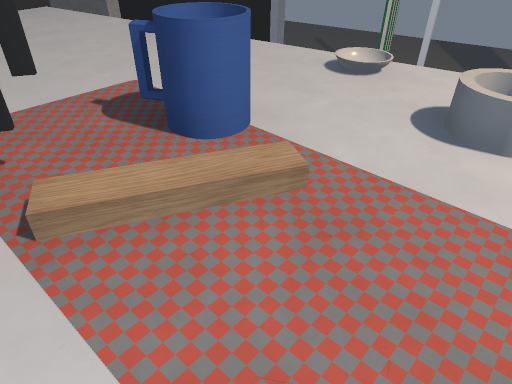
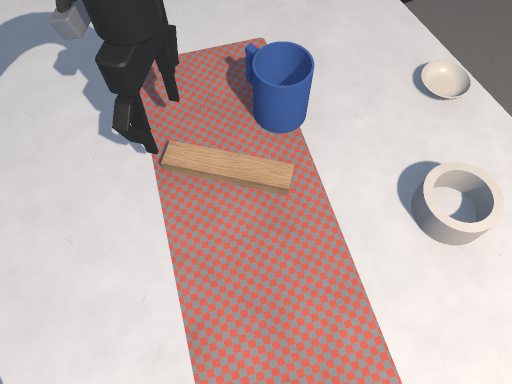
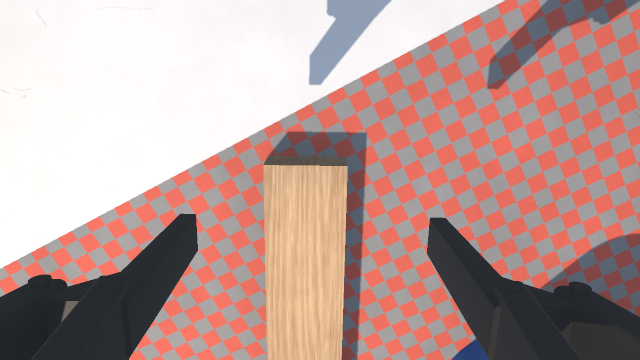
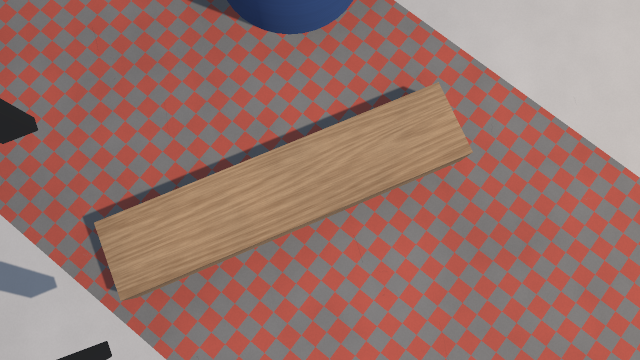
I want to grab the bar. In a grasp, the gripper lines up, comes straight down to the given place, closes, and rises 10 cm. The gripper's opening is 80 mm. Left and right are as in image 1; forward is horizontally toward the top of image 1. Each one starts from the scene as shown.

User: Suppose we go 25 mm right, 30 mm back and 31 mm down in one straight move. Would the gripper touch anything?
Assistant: No

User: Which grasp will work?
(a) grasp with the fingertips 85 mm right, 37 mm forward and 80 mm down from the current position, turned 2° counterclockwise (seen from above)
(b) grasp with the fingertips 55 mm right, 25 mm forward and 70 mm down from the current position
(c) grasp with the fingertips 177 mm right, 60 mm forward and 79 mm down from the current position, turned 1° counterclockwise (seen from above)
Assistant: (a)

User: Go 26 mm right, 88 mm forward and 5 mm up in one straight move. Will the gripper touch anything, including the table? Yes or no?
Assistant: No

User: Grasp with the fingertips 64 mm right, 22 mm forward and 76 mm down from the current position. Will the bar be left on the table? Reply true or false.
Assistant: true

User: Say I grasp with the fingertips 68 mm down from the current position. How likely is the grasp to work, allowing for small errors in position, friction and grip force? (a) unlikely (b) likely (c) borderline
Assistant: c

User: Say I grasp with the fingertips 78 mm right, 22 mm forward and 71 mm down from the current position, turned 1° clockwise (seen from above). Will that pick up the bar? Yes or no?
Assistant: Yes

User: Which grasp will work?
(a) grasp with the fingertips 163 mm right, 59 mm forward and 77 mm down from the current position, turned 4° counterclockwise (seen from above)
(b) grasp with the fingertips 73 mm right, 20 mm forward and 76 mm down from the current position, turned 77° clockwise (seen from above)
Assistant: (a)

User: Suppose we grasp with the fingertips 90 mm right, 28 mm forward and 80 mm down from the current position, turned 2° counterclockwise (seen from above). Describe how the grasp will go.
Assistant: It's held firmly, and lifts cleanly.

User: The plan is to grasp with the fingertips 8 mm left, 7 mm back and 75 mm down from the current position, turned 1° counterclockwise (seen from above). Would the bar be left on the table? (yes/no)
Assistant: no

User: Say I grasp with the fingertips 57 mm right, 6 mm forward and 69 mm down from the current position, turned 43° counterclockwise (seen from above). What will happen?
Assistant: A finger hits the bar on the way in.
